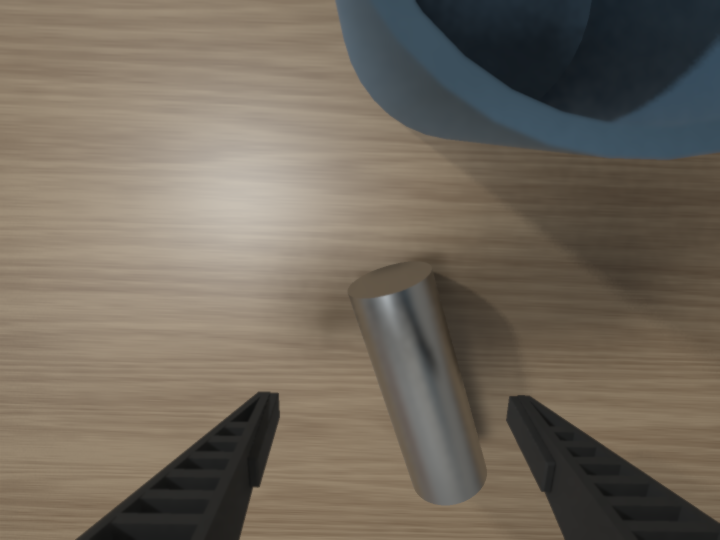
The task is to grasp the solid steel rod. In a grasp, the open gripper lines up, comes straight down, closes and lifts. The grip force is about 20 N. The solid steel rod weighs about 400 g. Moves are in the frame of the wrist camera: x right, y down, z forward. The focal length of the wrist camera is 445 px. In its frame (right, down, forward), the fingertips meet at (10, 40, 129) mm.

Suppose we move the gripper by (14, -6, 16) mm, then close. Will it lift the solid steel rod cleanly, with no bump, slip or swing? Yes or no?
No

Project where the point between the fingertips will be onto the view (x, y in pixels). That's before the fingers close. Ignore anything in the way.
(432, 371)

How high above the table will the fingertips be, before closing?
22 mm

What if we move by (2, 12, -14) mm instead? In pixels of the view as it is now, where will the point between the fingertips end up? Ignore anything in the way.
(404, 467)

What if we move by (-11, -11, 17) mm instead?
(356, 355)

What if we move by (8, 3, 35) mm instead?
(407, 386)

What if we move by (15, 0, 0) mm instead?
(445, 406)
